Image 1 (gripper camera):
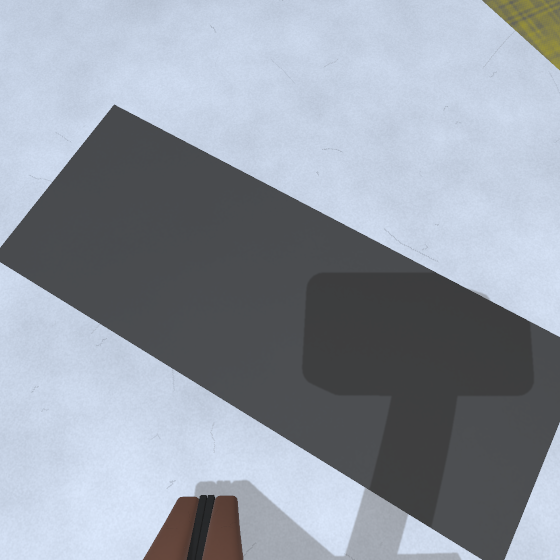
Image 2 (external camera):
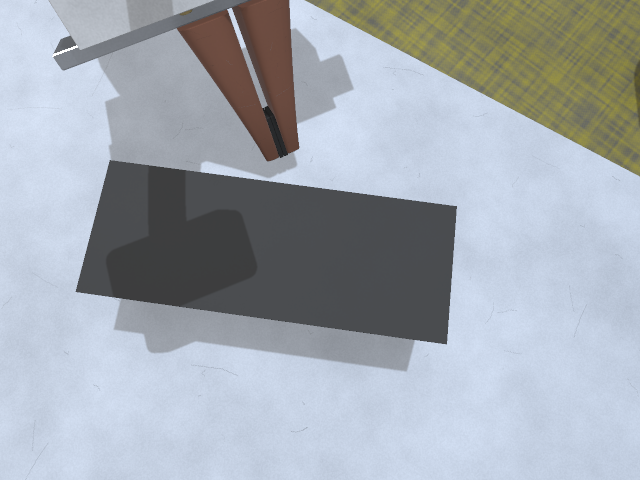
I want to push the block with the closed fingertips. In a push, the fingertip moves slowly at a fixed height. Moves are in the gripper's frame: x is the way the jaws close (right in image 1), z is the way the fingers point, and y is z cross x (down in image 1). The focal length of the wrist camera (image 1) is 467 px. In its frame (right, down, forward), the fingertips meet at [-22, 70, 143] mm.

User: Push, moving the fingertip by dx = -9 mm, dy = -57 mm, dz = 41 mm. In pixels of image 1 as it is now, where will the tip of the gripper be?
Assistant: [185, 289]

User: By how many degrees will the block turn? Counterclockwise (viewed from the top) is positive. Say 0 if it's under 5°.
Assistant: -22
